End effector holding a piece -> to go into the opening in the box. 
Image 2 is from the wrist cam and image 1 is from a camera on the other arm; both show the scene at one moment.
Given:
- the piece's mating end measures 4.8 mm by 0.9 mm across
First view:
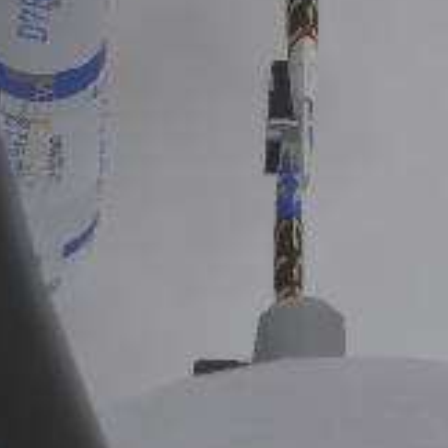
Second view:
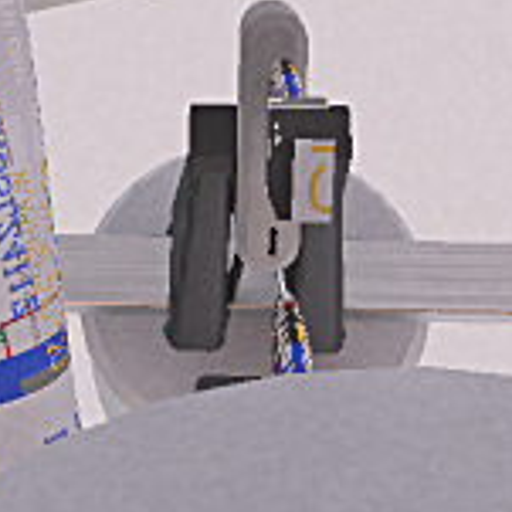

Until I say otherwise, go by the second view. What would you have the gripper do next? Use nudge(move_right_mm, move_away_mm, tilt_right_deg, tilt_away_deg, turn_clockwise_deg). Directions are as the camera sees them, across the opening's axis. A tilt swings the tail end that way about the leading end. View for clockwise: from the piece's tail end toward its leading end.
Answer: nudge(0.0, 0.0, 0, 0, 0)
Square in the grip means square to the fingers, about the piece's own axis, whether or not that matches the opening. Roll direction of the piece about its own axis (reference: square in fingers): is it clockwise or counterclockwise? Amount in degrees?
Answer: Can't tell exactly from this view: probably between 10° clockwise and 20° counterclockwise. I'd look again from closer, or from another side.
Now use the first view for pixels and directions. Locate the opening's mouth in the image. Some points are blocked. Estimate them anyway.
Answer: (306, 308)
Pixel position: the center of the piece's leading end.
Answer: (304, 183)
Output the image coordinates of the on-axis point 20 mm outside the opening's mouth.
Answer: (304, 172)
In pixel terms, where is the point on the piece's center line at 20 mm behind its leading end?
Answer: (302, 63)
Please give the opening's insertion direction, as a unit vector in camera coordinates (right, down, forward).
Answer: [-0.06, 0.90, -0.44]
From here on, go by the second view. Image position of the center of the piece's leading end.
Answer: (279, 282)
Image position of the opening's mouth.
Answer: (272, 242)
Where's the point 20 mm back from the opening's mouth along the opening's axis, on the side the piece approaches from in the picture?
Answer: (279, 287)
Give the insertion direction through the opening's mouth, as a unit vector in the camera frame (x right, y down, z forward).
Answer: [0.06, -0.30, 0.95]
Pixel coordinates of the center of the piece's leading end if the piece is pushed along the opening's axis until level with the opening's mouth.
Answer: (272, 242)
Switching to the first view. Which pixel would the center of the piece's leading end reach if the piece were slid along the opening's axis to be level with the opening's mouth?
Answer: (306, 308)
